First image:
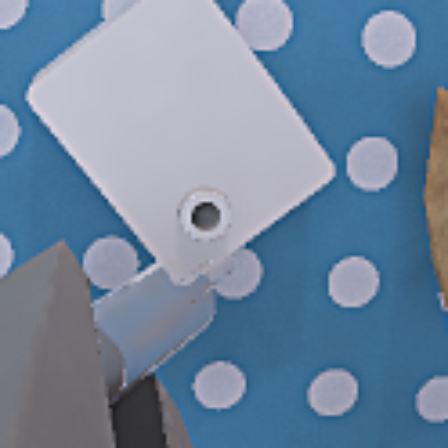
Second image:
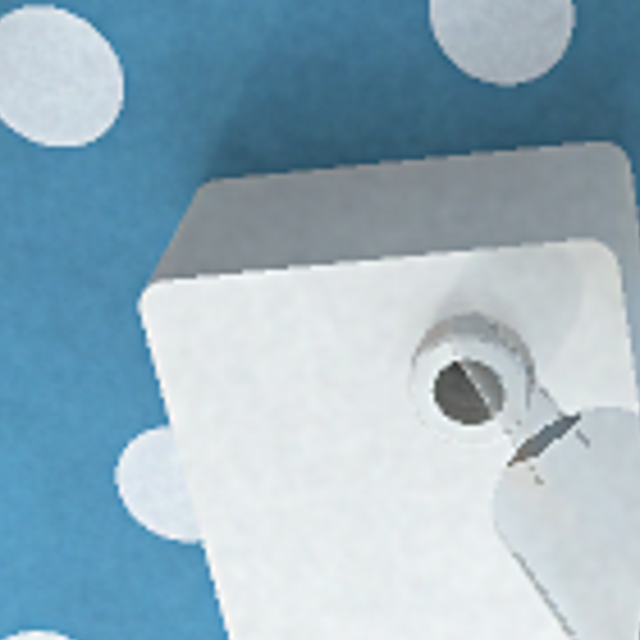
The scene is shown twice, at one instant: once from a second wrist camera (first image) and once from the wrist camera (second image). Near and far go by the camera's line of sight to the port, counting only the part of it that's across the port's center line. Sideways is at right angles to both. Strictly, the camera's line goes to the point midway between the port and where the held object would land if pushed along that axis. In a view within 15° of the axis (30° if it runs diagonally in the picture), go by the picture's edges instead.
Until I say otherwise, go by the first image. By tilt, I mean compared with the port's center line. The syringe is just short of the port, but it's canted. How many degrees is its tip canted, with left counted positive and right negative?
-30.0°

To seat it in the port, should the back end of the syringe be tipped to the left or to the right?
right

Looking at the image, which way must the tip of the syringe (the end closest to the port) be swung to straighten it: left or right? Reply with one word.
left

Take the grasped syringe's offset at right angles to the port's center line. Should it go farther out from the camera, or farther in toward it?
Farther in toward the camera, 8.5 mm.

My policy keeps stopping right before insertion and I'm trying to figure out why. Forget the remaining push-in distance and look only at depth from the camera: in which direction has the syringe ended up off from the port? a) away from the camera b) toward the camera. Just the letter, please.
a

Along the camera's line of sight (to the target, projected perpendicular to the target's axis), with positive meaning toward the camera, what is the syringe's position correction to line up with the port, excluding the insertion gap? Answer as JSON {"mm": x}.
{"mm": 8.5}
